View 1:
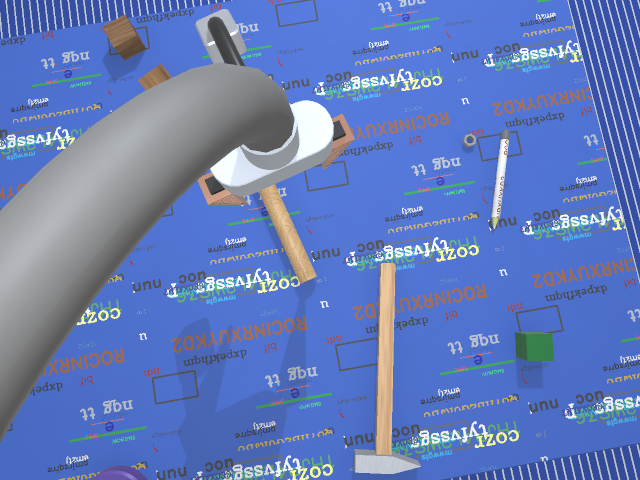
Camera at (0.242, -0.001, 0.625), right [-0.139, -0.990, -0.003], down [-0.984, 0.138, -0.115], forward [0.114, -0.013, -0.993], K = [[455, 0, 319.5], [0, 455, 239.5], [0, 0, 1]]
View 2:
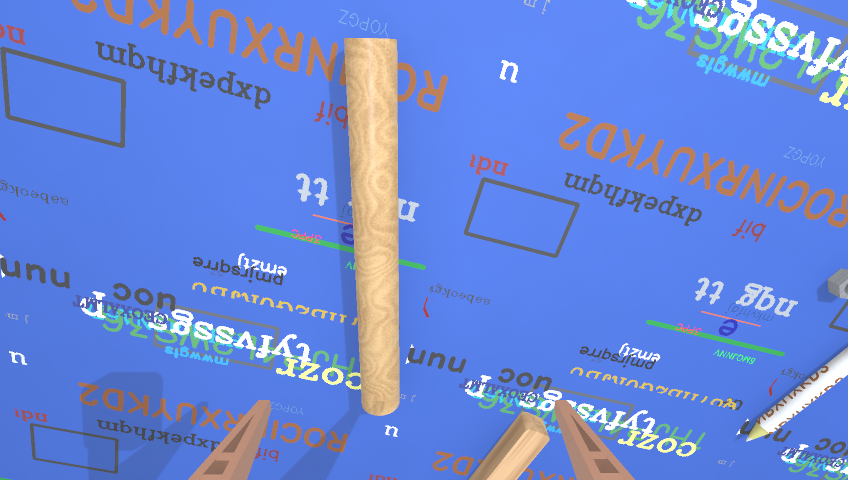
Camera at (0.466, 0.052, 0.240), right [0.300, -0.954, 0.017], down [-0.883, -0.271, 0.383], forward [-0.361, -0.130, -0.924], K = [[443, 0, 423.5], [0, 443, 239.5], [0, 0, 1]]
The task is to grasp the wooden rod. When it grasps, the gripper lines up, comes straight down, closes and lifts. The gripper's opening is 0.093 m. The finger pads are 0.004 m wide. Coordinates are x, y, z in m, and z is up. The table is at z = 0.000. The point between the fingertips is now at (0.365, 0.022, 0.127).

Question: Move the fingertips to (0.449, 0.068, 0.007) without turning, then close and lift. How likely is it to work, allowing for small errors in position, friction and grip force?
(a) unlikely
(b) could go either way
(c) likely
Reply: c
